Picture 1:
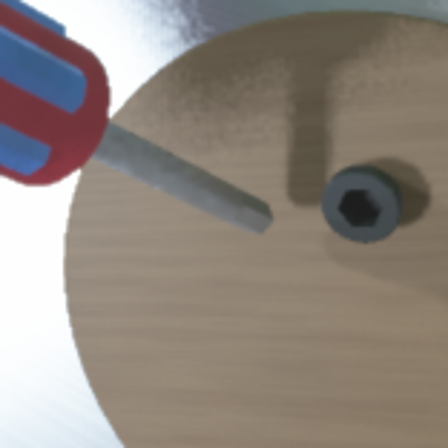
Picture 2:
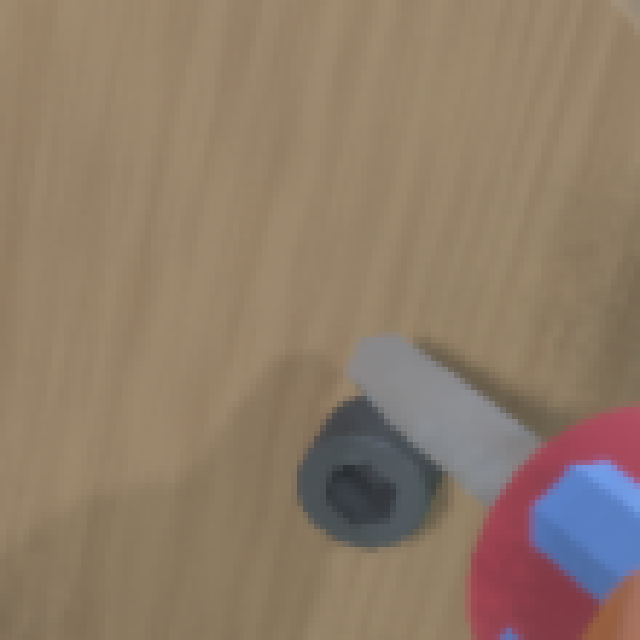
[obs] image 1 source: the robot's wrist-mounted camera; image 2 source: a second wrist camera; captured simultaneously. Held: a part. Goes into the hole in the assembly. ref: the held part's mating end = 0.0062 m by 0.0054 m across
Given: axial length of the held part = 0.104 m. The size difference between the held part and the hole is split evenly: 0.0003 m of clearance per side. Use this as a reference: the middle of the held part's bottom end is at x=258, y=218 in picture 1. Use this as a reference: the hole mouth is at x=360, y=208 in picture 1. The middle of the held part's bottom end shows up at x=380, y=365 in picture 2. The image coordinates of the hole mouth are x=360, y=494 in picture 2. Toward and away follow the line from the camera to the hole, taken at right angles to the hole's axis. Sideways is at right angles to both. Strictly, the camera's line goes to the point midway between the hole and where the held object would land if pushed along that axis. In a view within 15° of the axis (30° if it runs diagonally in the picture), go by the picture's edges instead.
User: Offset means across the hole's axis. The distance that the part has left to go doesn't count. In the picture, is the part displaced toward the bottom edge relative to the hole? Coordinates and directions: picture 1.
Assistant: Yes
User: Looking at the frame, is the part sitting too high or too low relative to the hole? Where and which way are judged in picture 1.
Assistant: Too low
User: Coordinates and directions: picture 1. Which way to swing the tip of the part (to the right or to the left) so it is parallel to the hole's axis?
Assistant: Left
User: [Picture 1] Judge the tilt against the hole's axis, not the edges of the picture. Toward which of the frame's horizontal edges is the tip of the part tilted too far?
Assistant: Toward the bottom edge
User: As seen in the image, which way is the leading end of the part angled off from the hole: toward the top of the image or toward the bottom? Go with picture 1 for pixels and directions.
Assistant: bottom
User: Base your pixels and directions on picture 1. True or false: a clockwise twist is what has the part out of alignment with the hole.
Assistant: True
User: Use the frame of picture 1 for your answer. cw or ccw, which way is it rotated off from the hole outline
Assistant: cw
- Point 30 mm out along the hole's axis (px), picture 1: x=342, y=249
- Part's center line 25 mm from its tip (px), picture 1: x=172, y=175
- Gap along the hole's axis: 3.6 mm
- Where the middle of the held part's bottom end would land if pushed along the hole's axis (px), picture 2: x=390, y=347
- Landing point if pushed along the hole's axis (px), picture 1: x=261, y=214
